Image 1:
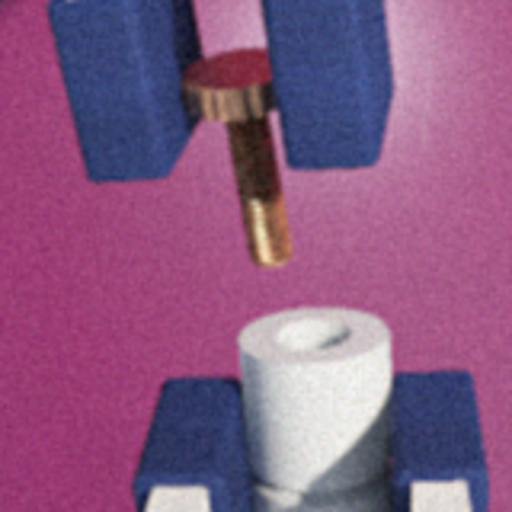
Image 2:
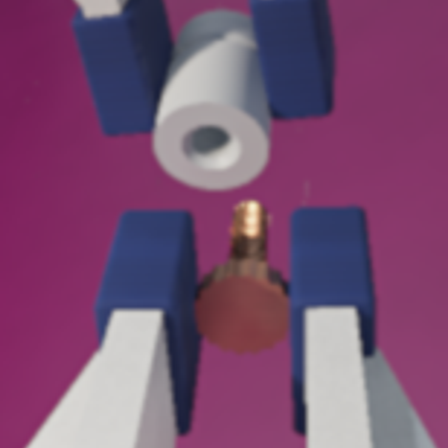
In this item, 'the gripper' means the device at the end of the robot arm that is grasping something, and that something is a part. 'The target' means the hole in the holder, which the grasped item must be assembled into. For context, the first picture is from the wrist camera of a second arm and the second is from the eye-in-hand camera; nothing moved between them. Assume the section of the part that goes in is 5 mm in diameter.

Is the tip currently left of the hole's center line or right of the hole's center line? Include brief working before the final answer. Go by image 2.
Tip at (250,216), hole at (210,147)
Gap along the axis ≈ 6.3 mm
Pushed straight in, it lands at (254,185)
Its miss has a component of 47.8 px right
Scale that way ≈ 7.21 px/mm
Offset = 47.8 / 7.21 = 6.6 mm
=> Right
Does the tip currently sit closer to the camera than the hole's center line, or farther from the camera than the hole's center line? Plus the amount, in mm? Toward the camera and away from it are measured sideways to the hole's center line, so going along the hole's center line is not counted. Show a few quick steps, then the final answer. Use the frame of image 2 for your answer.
Image 2: tip at (250,216), hole at (210,147)
Image 1: tip at (271,256), hole at (313,334)
Let g be the gap along the axis, d the offset away from image 2's camera, and s the offset to the right in image 2
s ≈ 6.6 mm
In image 2 it looks 8.5 mm out along the axis: 0.66 g + 0.75 d - 0.03 s = 8.5
In image 1 it looks 8.8 mm out along the axis: 0.93 g + 0.35 d + 0.13 s = 8.8
Solving: g = 6.2 mm, d = 6.1 mm
=> 6.1 mm farther
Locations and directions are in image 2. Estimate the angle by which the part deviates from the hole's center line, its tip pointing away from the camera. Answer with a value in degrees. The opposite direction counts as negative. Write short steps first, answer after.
Tip at (250,216)
20 mm back along its center line: (244,304)
If it were straight, that would be at (238,331)
The difference has a component of 24.2 px closer to the camera
At about 5.18 px/mm, that's 24.2 / 5.18 = 4.7 mm
Its rear end leans asin(4.7 / 20) = 14° that way, so its tip points farther from the camera
=> 14
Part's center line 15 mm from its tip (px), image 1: (249,133)
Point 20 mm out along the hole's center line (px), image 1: (303,148)
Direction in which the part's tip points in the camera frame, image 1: [0.13, 0.86, 0.48]
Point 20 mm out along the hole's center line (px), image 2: (194,254)
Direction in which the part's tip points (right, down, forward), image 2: [0.05, -0.41, 0.91]
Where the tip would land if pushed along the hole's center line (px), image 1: (275,310)
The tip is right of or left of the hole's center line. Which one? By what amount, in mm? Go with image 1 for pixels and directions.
4.0 mm left
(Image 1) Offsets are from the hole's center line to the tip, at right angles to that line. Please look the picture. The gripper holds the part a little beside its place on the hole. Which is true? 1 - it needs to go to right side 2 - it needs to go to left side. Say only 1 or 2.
1
